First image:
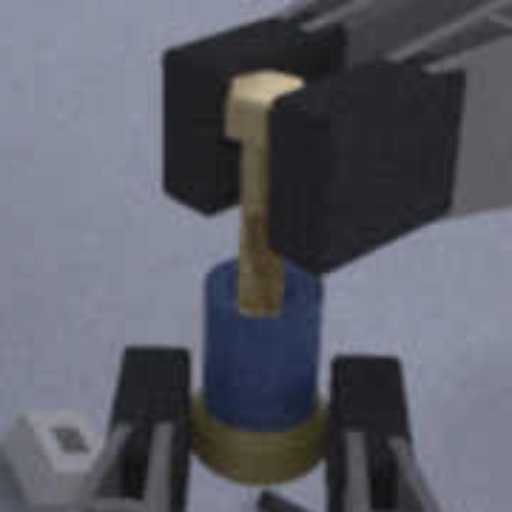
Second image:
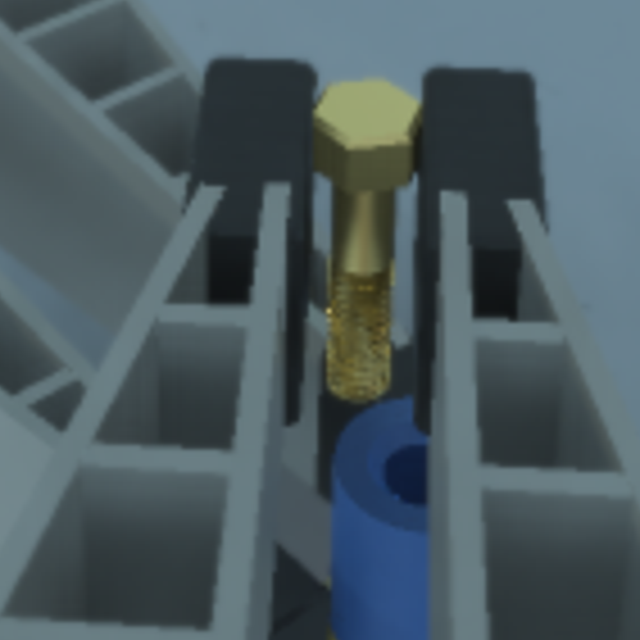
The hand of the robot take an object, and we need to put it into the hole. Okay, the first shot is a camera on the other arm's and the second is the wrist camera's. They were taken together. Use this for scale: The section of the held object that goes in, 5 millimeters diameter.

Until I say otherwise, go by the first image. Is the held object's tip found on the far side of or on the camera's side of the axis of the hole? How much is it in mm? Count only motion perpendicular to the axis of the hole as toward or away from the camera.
8 mm to the camera's side
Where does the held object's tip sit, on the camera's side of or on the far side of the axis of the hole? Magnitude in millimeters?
8 mm to the camera's side
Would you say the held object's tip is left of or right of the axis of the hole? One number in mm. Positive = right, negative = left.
0
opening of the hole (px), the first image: (263, 284)
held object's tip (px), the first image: (259, 306)
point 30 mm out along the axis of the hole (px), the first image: (271, 36)
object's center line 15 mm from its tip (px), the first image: (264, 182)
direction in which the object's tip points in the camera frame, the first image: [0.01, 0.88, 0.47]
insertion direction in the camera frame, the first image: [0.01, 0.88, 0.47]
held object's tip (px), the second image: (357, 380)
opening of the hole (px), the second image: (426, 462)
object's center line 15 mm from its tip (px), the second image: (363, 226)
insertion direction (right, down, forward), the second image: [-0.01, 0.89, 0.45]
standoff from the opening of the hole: 2 mm
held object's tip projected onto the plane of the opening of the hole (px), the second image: (356, 401)
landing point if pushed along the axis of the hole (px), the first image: (259, 323)
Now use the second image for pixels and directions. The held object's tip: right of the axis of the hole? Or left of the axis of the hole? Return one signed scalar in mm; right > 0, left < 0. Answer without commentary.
-6
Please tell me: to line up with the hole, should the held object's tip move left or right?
right
